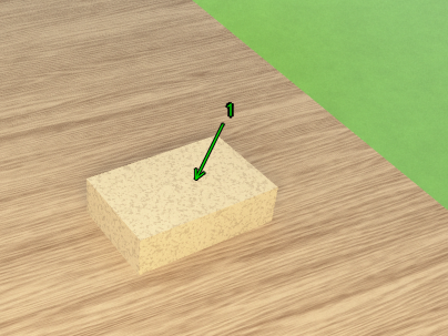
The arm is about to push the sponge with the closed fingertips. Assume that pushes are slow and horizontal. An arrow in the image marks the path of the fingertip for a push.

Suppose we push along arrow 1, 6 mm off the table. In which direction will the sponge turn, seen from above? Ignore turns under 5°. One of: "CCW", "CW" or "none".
CW
